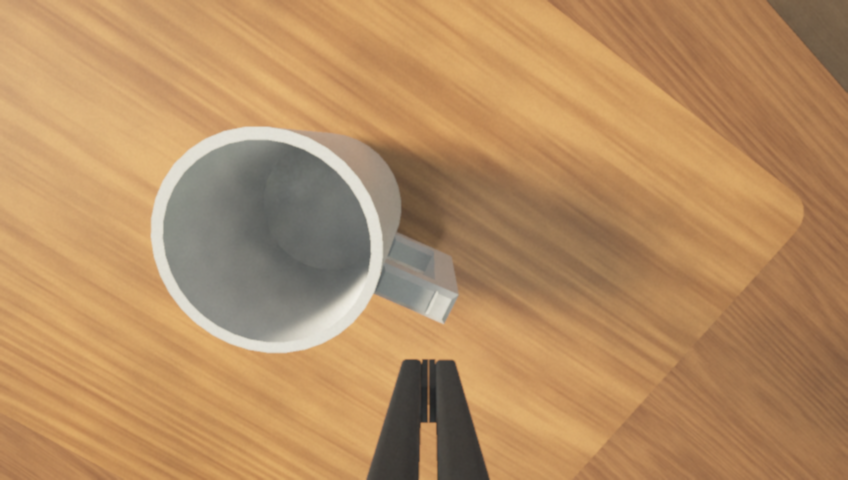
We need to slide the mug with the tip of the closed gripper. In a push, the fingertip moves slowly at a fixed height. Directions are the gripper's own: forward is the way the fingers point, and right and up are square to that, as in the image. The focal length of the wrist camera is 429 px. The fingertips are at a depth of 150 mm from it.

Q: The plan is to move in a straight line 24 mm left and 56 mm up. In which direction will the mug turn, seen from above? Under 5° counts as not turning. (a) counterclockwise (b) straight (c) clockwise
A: a
